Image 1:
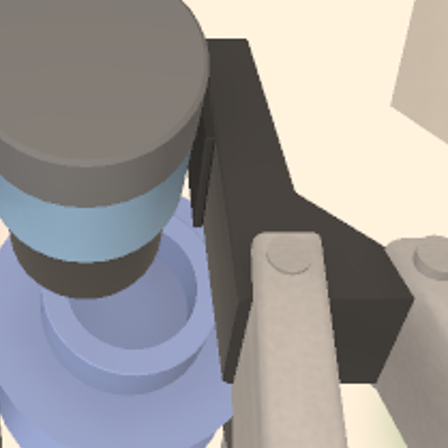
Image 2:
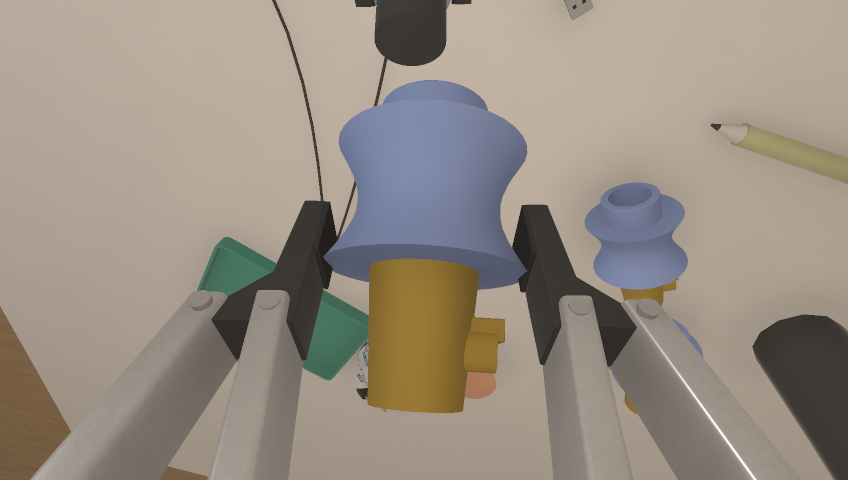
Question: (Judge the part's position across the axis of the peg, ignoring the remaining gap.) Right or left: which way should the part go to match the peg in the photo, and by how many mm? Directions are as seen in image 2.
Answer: Left, 8.7 mm

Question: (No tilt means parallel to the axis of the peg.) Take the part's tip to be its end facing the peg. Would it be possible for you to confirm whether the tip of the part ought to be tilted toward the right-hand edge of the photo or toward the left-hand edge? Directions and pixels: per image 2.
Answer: It ought to be tilted toward the left-hand edge.
